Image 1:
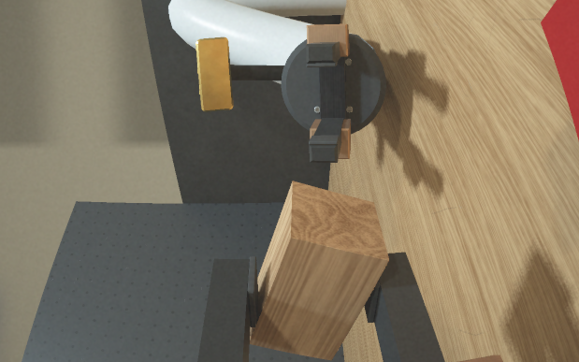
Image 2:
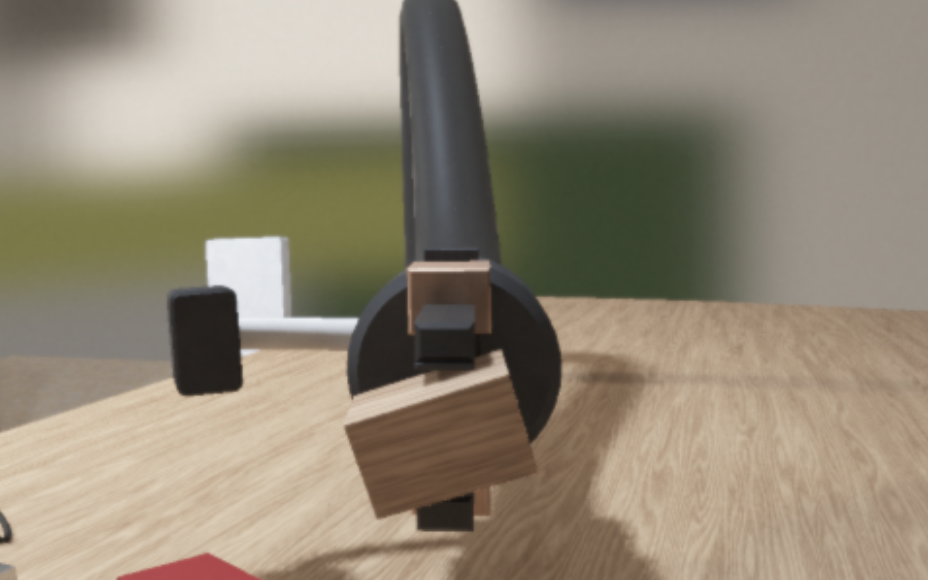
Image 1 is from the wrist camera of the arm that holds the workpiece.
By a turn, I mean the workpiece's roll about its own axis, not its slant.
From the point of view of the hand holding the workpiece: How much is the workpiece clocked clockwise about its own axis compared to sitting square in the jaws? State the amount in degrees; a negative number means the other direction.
17
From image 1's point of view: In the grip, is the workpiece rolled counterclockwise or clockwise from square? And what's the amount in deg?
clockwise, 17 degrees
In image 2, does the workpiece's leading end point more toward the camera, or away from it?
toward
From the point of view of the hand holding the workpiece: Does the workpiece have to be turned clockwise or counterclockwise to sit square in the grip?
counterclockwise
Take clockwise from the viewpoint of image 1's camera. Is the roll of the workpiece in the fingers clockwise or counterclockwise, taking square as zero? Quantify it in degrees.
clockwise, 17 degrees
